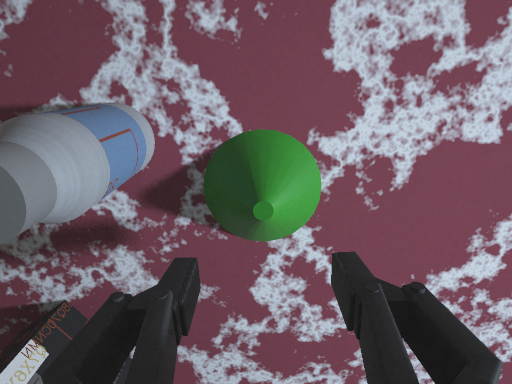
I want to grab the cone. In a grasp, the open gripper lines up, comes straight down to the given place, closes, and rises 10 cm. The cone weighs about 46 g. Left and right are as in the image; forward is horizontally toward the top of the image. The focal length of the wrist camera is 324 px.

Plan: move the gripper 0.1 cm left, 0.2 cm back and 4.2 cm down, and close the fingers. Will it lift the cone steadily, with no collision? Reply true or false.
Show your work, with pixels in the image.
Open fingertips: [210, 233] and [313, 229]
Their height above the table: 1.9 cm
Way in: clear.
The fingers overlap it by 0.8 cm from their tips.
They meet a corner or a slope.
That's too steep for friction to hold.
Answer: false
